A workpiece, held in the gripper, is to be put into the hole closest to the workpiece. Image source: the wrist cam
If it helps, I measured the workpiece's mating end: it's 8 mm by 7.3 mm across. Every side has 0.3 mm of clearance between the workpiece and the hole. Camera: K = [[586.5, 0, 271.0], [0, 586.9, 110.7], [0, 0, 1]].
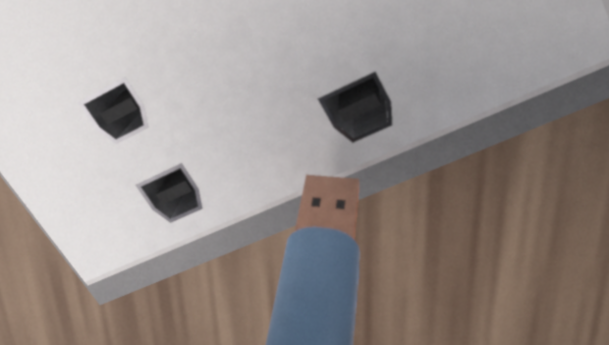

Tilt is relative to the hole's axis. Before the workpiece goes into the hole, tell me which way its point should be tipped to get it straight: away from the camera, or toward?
Away
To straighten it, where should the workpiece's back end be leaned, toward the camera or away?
It should be leaned toward the camera.
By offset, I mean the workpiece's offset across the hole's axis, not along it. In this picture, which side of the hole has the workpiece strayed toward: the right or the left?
It has strayed toward the left.
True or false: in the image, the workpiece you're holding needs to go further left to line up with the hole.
False
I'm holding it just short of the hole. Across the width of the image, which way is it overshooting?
To the left.
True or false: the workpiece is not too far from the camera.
False
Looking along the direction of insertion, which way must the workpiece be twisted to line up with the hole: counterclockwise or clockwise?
counterclockwise
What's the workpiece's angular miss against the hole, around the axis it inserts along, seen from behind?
28 degrees clockwise
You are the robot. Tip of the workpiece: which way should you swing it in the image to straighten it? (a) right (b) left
b
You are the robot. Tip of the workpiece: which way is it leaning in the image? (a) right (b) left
a
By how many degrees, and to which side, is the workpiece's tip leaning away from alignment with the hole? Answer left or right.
4 degrees, right
